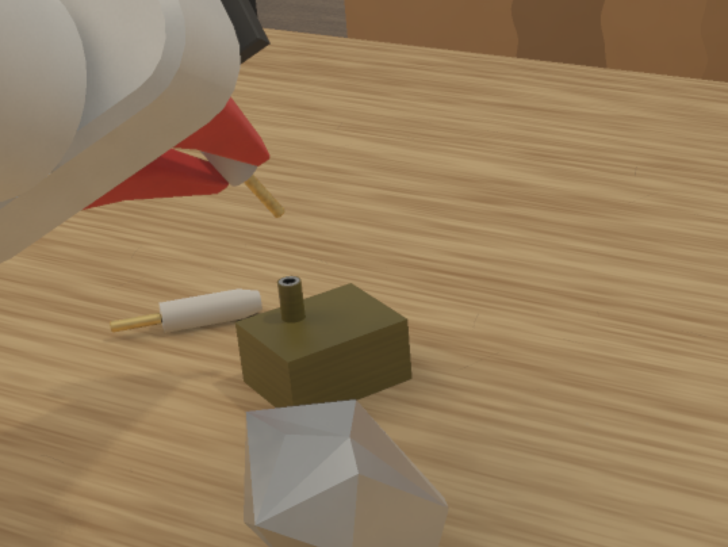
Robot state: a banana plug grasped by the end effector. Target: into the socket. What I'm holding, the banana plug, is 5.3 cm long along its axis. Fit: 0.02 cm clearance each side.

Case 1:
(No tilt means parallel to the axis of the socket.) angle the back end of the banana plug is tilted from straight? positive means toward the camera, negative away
+4°

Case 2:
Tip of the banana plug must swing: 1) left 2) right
1

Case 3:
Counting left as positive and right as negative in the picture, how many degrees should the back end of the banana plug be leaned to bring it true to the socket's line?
-33°

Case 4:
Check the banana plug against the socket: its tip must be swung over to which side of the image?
Left

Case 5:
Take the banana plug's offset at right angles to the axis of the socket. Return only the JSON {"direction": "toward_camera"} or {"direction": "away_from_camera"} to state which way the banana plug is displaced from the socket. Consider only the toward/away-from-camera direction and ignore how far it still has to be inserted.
{"direction": "away_from_camera"}

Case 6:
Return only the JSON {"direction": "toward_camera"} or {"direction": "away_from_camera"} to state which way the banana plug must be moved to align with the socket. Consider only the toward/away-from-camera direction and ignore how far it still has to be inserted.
{"direction": "toward_camera"}

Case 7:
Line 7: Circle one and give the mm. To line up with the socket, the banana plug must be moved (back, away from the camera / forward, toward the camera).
Forward, toward the camera, 6 mm
